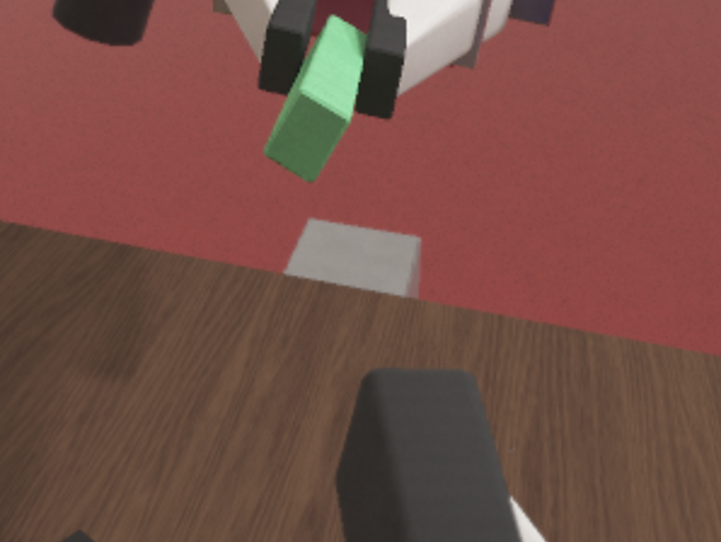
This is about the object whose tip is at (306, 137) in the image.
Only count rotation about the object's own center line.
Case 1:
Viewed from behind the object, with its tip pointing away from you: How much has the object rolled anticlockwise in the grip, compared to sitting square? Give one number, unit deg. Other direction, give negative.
18
